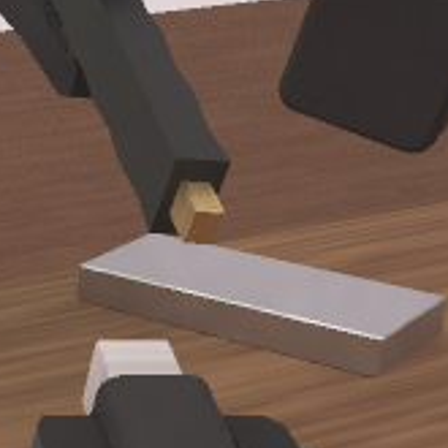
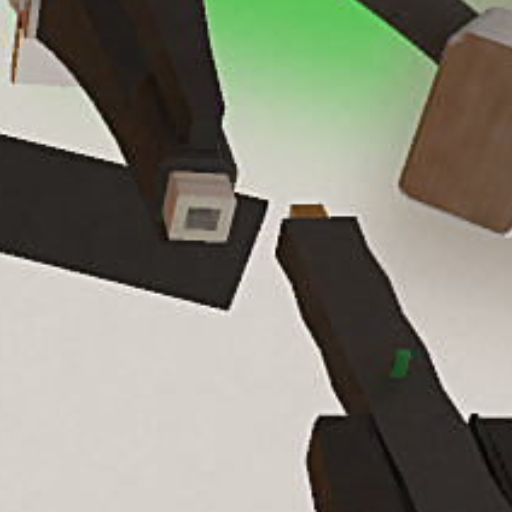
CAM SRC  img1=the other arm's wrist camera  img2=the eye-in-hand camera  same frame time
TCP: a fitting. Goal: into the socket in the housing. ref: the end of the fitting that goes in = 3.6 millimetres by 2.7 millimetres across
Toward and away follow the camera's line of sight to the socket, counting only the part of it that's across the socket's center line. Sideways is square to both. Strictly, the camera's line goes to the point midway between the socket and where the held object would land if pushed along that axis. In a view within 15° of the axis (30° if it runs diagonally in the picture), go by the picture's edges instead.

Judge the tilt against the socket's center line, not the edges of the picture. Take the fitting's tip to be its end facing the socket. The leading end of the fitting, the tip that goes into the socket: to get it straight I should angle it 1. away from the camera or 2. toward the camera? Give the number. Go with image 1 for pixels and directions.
2

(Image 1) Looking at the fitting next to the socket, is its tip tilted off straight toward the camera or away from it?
Its tip is tilted off away from the camera.

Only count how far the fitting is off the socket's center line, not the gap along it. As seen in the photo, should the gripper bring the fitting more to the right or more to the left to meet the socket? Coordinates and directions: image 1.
It should bring it more to the left.

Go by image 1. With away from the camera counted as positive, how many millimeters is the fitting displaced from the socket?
-3.2 mm

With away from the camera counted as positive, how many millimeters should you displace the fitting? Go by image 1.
3.2 mm

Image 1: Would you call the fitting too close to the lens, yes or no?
Yes
